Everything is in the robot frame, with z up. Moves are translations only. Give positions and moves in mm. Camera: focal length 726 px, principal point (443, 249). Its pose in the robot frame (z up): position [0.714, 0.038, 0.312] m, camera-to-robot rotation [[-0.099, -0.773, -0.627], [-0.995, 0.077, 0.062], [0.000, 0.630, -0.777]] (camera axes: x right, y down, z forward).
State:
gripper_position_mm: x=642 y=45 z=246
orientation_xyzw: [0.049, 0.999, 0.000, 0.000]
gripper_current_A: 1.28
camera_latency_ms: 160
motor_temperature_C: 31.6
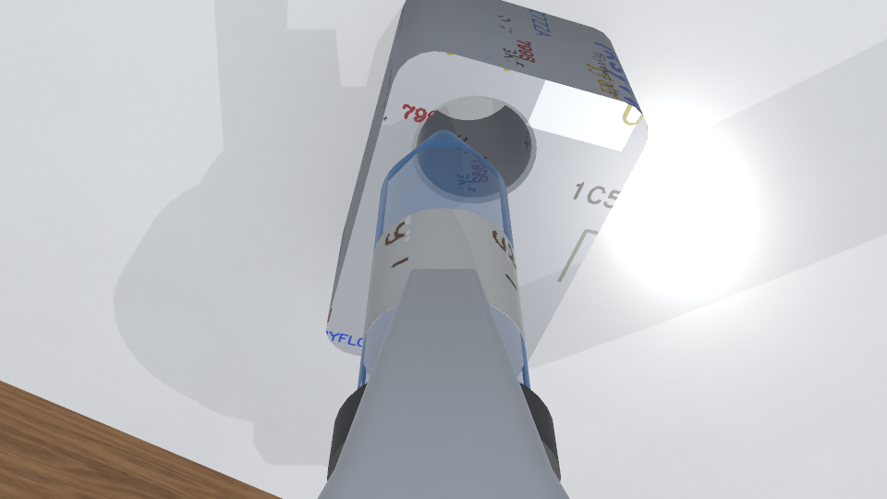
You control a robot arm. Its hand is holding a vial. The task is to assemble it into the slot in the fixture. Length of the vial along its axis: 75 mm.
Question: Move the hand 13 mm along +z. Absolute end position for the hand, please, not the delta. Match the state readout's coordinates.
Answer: x=642 y=45 z=259
